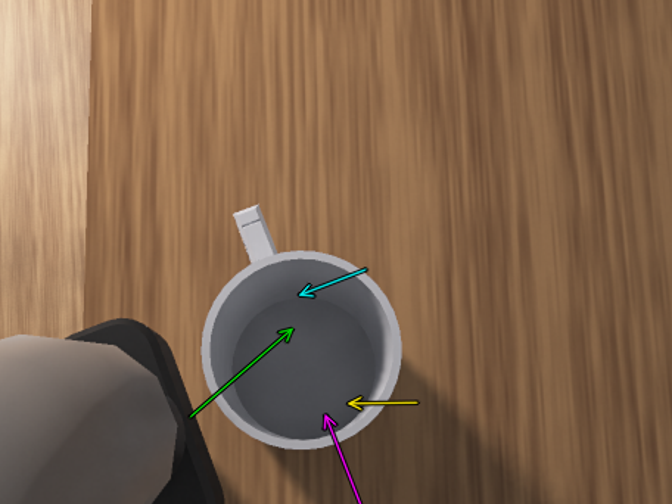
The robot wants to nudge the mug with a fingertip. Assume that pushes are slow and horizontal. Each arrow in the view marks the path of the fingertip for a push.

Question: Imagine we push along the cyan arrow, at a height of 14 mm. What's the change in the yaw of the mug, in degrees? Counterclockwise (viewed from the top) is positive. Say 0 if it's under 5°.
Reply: 20
